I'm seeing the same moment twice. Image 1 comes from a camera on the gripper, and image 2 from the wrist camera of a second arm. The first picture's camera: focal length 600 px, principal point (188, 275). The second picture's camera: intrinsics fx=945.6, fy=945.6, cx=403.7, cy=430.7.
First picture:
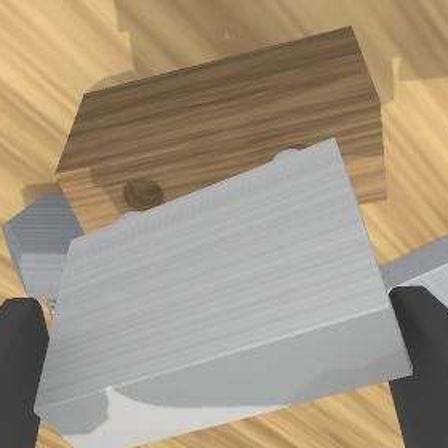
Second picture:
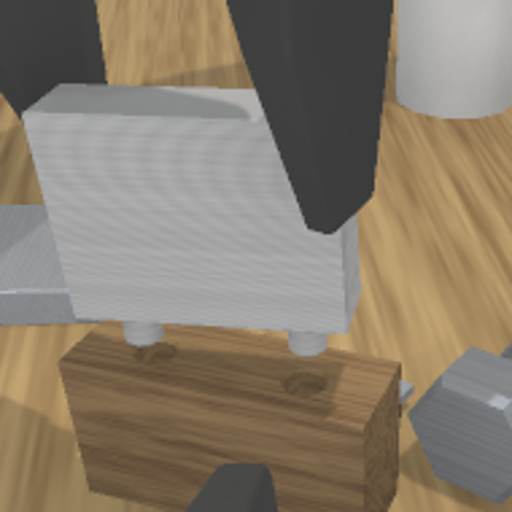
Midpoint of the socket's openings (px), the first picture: (218, 182)
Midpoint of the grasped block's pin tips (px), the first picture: (209, 195)
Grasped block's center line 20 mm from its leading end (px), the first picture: (211, 259)
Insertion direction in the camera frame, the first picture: [0.05, -0.69, 0.72]
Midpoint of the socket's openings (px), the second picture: (228, 365)
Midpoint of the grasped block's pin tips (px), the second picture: (226, 342)
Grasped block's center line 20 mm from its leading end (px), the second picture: (212, 255)
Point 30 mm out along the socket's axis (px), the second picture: (214, 238)
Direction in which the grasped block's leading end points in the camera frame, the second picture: [0.02, 0.79, 0.62]
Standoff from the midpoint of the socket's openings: 0.0075 m
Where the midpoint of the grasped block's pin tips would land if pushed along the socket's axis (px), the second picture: (229, 372)
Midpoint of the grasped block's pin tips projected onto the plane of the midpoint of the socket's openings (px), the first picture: (210, 174)
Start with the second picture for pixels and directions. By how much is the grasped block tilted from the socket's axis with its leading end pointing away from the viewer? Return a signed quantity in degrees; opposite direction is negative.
-1
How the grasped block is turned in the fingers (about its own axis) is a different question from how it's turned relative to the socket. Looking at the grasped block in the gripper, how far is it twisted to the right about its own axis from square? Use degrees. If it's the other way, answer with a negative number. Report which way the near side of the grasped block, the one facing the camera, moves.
23
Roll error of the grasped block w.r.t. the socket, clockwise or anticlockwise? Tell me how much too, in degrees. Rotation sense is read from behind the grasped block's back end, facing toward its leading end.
10° anticlockwise
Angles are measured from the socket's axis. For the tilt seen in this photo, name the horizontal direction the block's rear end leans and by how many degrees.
Left, 2°
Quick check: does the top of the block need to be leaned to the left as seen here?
No.
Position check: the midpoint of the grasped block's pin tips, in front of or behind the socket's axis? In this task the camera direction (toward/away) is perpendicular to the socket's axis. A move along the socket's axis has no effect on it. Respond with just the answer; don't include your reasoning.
In front
